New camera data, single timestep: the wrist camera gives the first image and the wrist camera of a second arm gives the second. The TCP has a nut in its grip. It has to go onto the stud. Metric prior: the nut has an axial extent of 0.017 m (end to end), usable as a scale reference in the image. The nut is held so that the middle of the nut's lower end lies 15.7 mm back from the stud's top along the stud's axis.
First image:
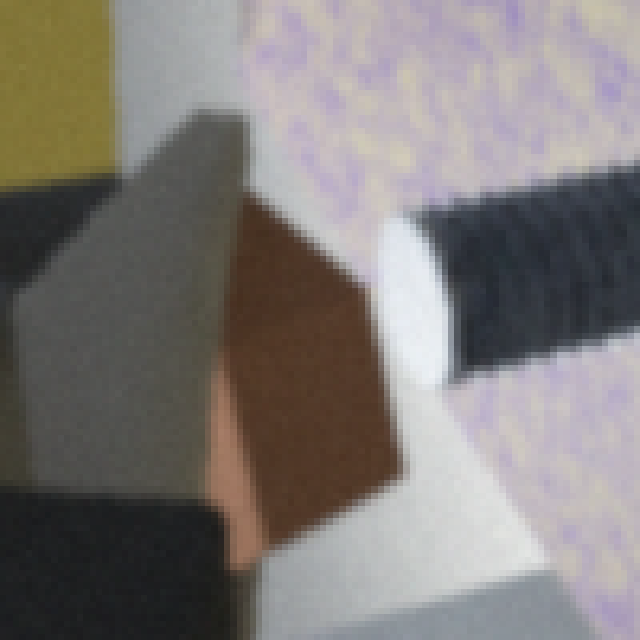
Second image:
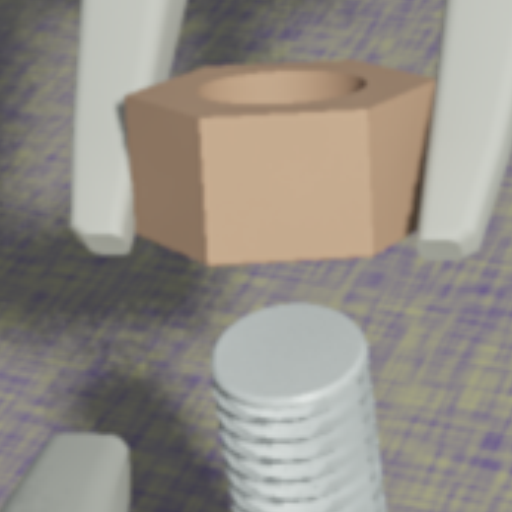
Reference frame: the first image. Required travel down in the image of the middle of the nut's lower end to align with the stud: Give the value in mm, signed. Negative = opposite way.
-3

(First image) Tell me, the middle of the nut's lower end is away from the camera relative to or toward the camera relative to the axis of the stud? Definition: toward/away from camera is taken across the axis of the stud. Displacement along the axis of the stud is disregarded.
toward

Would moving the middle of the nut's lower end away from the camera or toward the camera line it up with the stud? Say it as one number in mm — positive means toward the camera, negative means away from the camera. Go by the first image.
-3

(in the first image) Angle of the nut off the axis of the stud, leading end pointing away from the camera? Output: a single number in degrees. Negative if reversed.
+19

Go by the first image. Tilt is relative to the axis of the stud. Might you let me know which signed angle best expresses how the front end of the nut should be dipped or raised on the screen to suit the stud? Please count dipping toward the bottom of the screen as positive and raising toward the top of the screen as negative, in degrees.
+10°

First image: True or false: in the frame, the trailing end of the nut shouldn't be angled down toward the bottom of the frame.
True

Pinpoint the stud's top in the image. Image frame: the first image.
[412, 301]

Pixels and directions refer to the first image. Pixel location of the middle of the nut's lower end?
[281, 360]

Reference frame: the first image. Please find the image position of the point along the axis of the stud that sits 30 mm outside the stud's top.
[129, 361]

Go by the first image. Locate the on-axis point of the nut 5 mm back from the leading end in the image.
[241, 378]

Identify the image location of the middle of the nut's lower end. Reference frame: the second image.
[288, 226]

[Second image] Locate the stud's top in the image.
[287, 349]

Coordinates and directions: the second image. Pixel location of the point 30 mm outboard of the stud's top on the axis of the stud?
[258, 145]

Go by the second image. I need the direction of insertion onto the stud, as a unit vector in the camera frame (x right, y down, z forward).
[0.08, 0.85, 0.52]

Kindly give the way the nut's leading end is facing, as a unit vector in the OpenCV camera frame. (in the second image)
[0.04, 0.98, 0.19]

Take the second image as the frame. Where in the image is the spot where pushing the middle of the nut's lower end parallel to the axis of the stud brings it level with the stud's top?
[302, 329]

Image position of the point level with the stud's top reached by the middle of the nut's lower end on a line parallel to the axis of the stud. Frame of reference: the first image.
[428, 327]
